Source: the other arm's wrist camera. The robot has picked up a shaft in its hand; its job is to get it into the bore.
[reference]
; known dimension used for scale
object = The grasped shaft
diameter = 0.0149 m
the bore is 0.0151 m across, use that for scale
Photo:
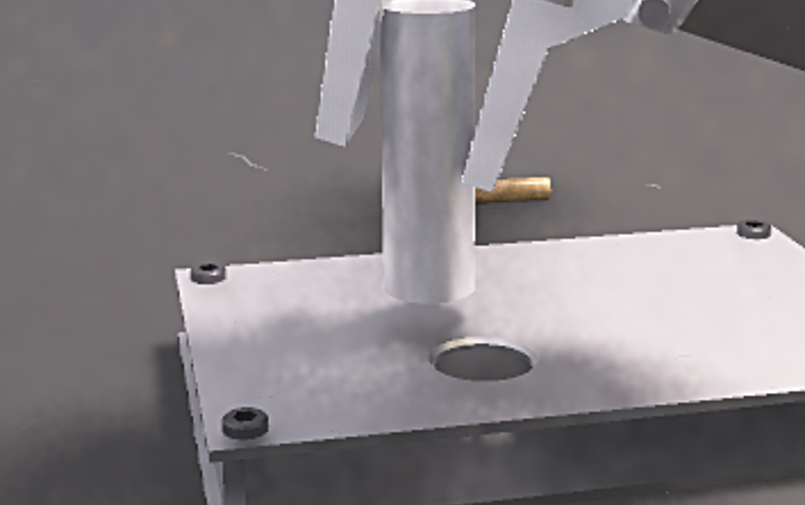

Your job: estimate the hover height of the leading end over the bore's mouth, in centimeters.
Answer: 0.53 cm

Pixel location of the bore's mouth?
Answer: (483, 358)

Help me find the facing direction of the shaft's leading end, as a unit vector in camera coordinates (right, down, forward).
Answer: [0.01, 0.97, 0.25]

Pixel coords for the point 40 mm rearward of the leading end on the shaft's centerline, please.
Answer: (428, 46)

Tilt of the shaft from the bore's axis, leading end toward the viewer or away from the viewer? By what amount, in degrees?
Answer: 0°

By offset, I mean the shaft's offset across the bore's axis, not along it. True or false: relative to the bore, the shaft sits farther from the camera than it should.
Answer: True

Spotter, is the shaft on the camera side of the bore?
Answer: No

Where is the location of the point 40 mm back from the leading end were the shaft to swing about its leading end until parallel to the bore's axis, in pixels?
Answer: (427, 46)

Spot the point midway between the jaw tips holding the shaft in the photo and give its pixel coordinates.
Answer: (411, 149)

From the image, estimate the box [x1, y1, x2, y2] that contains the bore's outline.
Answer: [434, 339, 532, 378]

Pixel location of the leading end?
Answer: (429, 286)

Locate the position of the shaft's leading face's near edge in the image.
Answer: (428, 303)

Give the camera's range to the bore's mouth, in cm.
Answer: 23.1 cm

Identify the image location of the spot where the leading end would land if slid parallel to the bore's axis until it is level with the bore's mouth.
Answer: (429, 316)

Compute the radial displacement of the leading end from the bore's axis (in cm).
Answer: 1.88 cm
